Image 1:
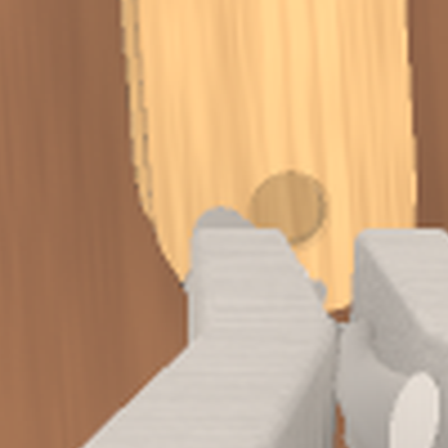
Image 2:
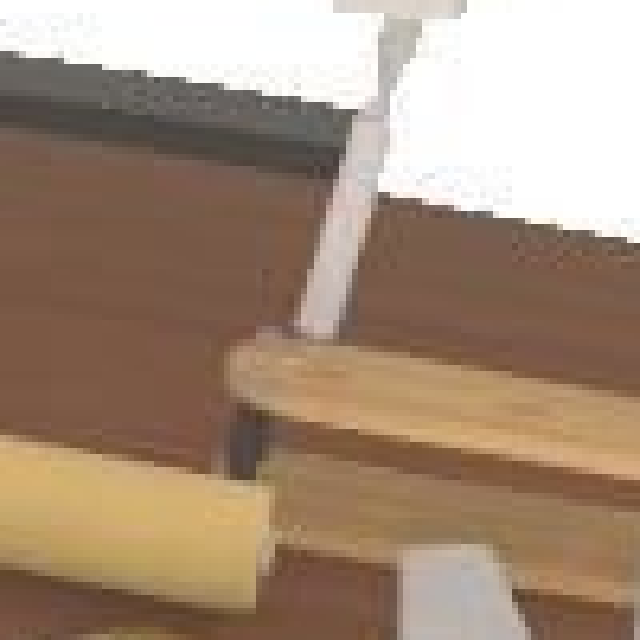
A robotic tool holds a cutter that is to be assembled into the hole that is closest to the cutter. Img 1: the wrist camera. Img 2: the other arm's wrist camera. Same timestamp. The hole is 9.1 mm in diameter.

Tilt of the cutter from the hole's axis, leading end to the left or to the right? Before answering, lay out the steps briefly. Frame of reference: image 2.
Leading end at [314, 333]
50 mm back along its center line: [396, 48]
If it were straight, that would be at [363, 40]
The difference has a component of 33.6 px to the right
At about 6.14 px/mm, that's 33.6 / 6.14 = 5.5 mm
Its back end leans asin(5.5 / 50) = 6° that way, so its leading end points to the left
Answer: left
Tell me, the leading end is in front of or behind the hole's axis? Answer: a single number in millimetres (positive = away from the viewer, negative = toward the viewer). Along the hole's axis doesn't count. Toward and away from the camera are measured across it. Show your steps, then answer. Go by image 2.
Image 2: leading end at [314, 333], hole at [313, 368]
Image 1: leading end at [220, 233], hole at [290, 212]
Let g be the gap along the axis, d the offset away from image 2's camera, and s the offset to the right in image 2
s ≈ -0.8 mm
In image 2 it looks 5.9 mm out along the axis: 0.96 g + 0.28 d = 5.9
In image 1 it looks -8.4 mm across the axis (right is positive): -0.83 d + 0.56 s = -8.4
Solving: g = 3.4 mm, d = 9.6 mm
Answer: 9.6
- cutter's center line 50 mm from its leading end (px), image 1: [303, 315]
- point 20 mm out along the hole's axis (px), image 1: [326, 255]
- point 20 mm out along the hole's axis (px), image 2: [333, 250]
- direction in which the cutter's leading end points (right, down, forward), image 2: [-0.26, 0.93, 0.27]
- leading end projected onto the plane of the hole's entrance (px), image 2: [311, 351]
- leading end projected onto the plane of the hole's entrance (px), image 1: [215, 227]
